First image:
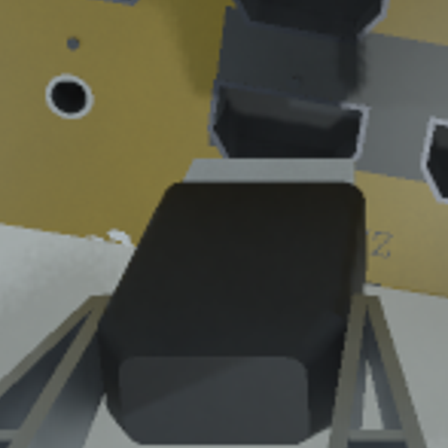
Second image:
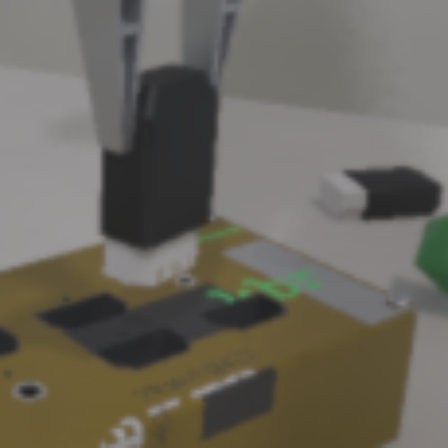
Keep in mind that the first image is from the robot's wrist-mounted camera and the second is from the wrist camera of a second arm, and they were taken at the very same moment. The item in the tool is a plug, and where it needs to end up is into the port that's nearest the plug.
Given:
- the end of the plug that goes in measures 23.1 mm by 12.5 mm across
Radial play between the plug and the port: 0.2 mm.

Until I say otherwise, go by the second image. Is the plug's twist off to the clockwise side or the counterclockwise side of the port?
counterclockwise

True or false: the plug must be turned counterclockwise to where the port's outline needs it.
False

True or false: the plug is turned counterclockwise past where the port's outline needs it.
True

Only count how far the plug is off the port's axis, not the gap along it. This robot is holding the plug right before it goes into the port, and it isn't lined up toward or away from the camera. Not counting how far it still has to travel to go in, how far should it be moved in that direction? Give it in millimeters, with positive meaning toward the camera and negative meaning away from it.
+1.1 mm

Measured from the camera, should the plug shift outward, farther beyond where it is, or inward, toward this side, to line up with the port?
Inward

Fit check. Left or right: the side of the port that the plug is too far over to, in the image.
Right

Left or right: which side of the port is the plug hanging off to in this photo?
right
